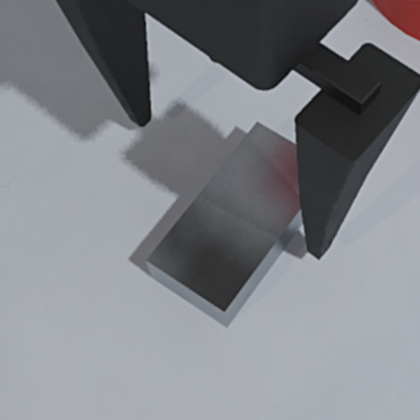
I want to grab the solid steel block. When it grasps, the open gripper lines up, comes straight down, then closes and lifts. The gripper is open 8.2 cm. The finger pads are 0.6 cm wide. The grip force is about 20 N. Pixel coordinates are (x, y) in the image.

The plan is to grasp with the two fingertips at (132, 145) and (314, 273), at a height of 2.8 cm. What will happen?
The fingers miss it, and close on air.
